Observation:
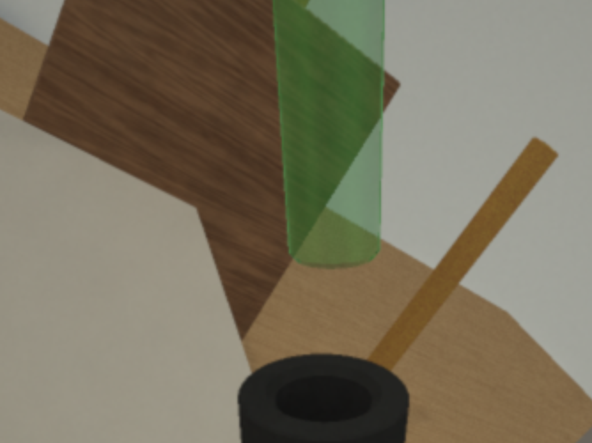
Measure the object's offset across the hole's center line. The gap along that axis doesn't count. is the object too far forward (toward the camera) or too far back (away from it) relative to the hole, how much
too far back, 9 mm
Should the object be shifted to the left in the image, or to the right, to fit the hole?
It should be shifted to the left.
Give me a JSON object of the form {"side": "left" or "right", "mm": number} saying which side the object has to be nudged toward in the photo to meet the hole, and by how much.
{"side": "left", "mm": 1}
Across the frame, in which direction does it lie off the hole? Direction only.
right
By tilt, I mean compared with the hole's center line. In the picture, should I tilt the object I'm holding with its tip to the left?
Yes
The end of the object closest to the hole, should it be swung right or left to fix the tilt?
It should be swung left.
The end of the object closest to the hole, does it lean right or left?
It leans right.
